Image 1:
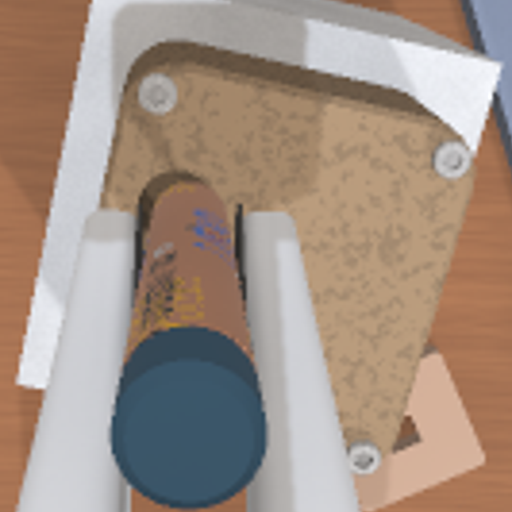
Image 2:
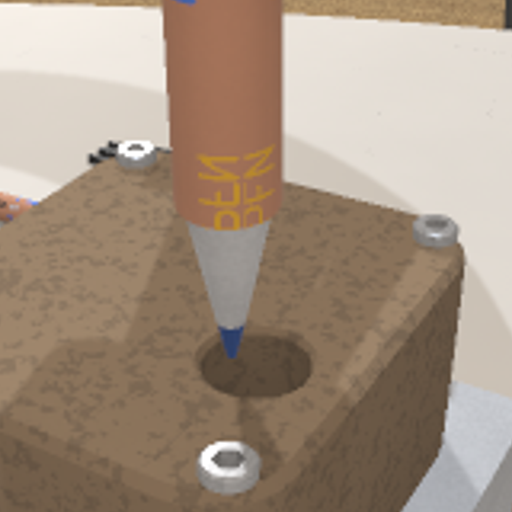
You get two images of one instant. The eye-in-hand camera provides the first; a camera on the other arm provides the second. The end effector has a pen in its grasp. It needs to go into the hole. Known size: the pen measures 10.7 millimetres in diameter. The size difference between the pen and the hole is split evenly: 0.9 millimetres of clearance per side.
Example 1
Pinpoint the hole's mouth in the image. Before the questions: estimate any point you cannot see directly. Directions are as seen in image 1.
(176, 209)
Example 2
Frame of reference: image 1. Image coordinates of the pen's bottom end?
(189, 197)
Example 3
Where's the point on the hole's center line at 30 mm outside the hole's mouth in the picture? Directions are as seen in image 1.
(178, 264)
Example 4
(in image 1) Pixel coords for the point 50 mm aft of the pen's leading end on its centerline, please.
(189, 261)
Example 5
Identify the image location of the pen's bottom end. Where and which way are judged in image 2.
(231, 355)
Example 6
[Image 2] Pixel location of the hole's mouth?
(256, 360)
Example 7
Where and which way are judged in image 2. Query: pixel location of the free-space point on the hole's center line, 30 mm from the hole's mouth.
(256, 110)
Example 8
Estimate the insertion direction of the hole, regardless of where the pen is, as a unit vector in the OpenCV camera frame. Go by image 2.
[0.04, 0.85, 0.53]
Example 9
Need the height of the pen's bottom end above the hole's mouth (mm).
1.9 mm
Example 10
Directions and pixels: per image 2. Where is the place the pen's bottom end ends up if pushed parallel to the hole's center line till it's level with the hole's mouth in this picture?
(231, 369)
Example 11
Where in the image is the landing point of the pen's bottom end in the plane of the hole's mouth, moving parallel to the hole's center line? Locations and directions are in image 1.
(189, 194)
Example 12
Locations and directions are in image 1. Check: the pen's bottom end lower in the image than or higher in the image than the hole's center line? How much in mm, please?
higher, 2.4 mm
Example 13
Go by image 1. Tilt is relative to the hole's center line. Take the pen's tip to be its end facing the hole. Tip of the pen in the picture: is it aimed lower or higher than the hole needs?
lower
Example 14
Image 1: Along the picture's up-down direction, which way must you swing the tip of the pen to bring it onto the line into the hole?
Upward
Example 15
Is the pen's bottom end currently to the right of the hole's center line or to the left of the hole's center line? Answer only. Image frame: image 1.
right
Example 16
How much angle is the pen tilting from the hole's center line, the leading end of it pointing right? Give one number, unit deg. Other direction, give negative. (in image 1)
1.2
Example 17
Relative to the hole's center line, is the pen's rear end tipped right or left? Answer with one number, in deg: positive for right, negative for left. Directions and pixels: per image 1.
-1.2
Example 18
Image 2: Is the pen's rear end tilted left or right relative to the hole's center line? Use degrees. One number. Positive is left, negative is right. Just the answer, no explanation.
0.4
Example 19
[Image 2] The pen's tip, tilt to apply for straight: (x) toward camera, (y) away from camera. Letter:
x
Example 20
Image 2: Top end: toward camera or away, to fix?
away
